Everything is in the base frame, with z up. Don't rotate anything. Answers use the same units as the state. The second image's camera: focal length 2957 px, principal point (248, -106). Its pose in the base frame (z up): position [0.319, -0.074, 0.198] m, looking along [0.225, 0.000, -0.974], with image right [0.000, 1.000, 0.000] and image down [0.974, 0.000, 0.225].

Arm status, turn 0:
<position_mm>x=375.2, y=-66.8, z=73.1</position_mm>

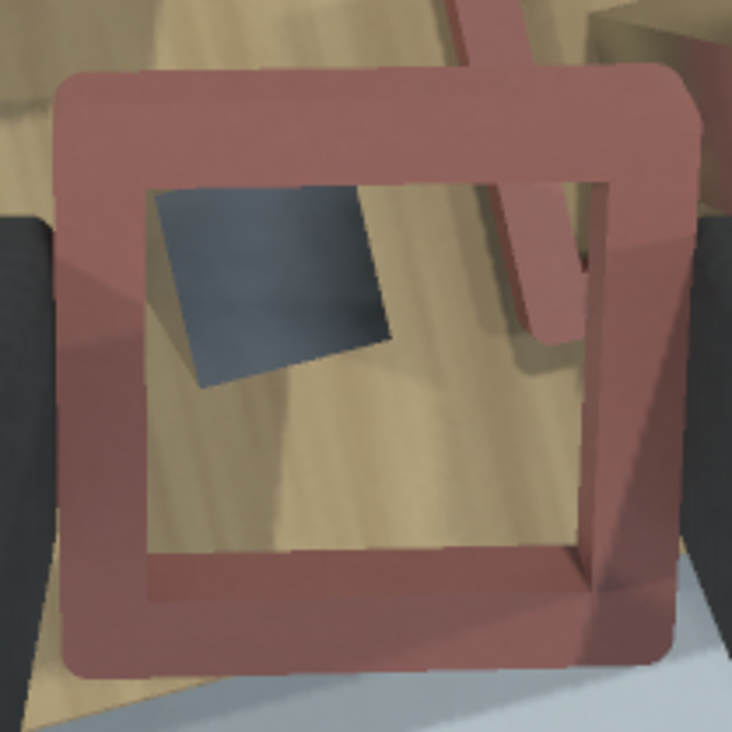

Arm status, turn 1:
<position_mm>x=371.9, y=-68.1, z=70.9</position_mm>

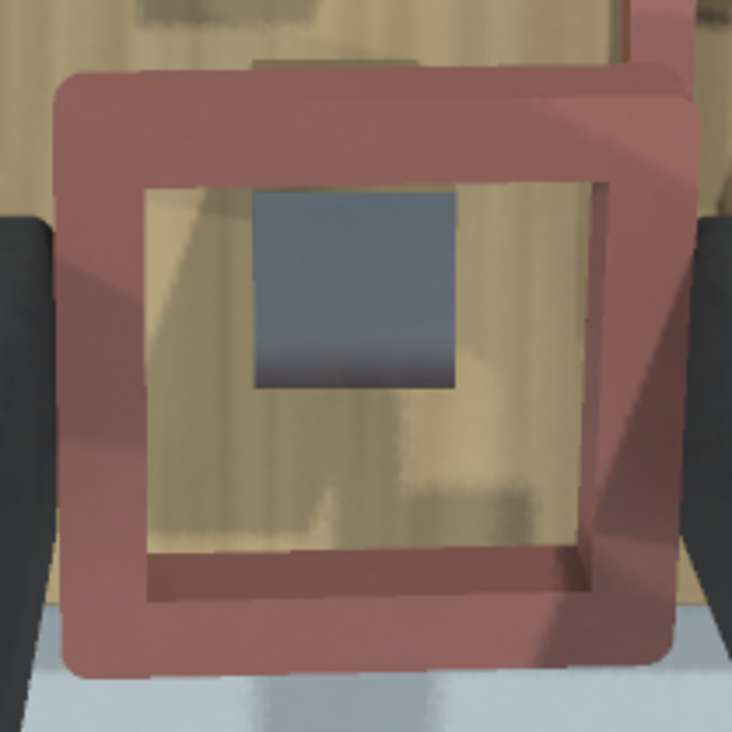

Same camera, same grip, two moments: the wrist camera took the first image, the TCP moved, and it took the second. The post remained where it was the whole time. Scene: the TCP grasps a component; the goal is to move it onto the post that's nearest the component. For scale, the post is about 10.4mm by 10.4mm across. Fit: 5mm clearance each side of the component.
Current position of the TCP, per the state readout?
x=371.9, y=-68.1, z=70.9

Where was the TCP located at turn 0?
x=375.2, y=-66.8, z=73.1
